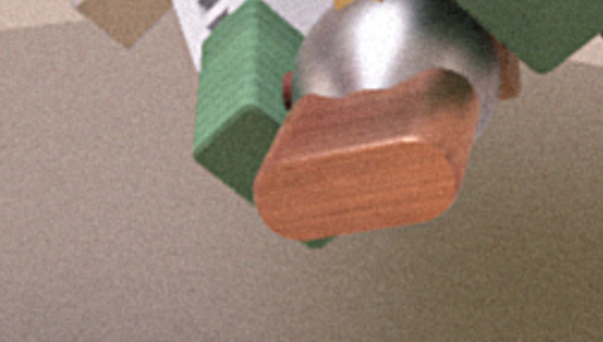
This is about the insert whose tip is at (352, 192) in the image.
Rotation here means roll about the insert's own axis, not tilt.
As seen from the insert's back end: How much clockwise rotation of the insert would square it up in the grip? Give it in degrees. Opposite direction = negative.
28.9

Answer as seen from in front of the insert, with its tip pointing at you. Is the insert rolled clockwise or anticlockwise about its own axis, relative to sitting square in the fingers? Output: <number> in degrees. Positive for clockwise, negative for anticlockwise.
28.9
